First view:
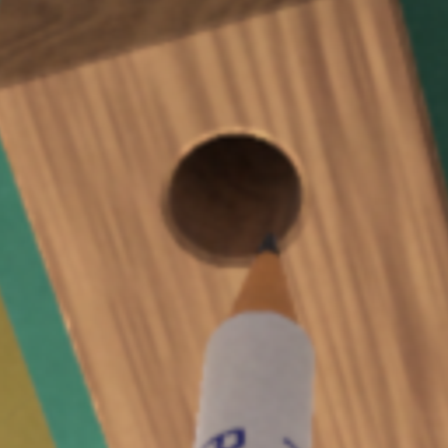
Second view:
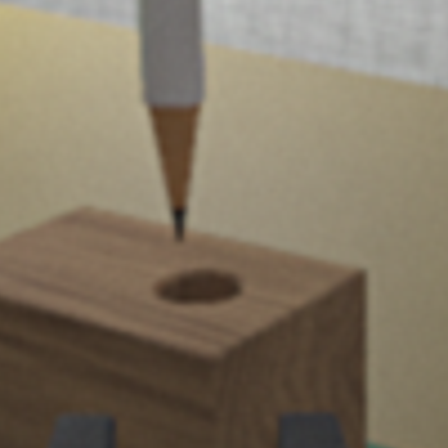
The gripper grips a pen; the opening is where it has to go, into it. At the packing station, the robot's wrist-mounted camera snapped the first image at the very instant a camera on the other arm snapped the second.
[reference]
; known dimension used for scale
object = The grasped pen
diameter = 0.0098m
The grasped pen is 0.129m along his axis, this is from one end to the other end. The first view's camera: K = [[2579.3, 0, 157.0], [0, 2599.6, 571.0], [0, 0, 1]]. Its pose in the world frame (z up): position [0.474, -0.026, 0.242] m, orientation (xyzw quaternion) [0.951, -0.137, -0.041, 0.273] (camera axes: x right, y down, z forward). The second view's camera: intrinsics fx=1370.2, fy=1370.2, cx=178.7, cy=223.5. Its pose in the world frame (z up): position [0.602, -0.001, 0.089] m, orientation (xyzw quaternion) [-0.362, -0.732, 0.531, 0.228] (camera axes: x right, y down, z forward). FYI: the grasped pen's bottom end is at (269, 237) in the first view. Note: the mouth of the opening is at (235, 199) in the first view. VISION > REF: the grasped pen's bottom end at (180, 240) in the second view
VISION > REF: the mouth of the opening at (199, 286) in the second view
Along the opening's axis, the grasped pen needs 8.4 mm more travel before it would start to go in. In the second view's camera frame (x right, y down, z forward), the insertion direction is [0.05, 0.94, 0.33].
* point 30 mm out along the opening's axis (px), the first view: (243, 340)
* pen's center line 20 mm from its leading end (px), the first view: (260, 351)
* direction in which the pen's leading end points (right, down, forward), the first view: [0.08, -0.60, 0.79]
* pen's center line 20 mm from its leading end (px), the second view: (174, 109)
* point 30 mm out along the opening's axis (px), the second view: (190, 98)
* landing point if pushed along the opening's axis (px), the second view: (182, 291)
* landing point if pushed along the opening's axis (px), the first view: (267, 201)

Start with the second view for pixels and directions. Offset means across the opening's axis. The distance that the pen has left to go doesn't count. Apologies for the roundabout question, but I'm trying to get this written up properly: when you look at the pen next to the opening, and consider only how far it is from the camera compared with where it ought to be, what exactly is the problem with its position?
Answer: It's too close to the camera

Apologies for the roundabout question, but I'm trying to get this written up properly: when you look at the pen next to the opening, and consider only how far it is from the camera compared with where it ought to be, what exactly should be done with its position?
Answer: Move it farther from the camera

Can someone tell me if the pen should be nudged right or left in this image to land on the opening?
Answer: It should be nudged right.

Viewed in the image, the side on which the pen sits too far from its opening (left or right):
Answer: Left

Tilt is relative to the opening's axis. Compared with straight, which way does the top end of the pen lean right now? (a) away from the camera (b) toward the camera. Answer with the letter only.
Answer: a

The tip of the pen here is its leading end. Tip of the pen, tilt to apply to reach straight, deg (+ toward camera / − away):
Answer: -6.7°

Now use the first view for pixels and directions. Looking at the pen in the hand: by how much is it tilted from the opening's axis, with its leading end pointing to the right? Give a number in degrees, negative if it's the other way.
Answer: 4.6

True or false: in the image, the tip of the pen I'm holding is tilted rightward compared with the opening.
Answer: True

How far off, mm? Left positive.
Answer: -3.1 mm

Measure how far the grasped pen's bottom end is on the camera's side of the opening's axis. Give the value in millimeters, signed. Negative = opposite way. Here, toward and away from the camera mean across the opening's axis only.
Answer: -0.4
